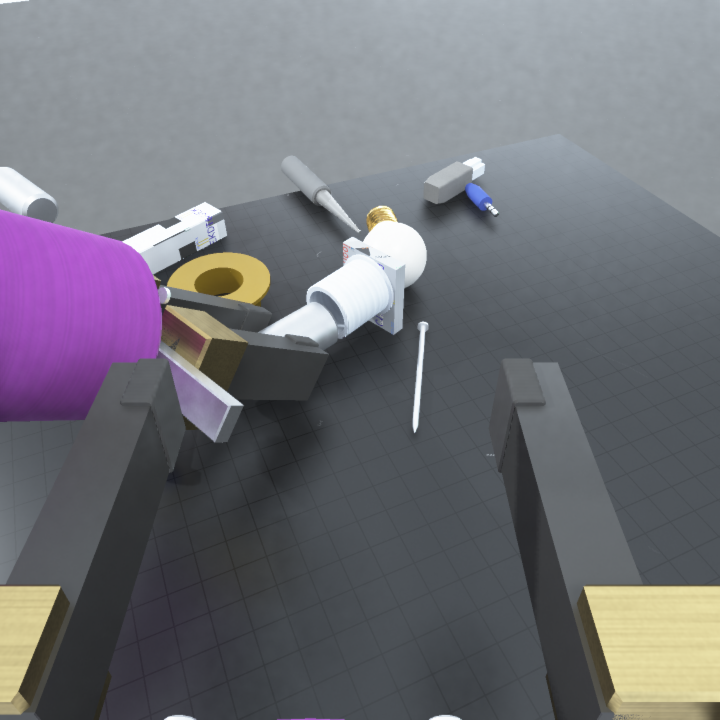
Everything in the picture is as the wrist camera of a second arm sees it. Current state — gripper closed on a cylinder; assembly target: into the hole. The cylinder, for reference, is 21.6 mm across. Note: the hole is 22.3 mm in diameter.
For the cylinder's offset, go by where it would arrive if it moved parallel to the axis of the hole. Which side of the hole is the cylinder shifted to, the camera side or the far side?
The far side, 3 mm.
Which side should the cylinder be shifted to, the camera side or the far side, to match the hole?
The camera side, 3 mm.
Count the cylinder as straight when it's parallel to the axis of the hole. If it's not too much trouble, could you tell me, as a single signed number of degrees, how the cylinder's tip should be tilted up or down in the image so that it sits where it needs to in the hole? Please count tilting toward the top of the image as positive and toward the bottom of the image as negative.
+3°
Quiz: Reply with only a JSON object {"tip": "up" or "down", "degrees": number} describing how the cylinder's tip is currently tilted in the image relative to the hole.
{"tip": "down", "degrees": 3}
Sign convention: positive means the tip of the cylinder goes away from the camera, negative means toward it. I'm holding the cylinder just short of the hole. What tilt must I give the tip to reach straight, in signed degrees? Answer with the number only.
3
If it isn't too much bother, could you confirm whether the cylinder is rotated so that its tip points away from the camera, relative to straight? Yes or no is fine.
No
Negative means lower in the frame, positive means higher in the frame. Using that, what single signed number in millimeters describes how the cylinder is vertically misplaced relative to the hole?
-3 mm
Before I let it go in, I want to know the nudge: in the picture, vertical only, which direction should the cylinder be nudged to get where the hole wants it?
Up
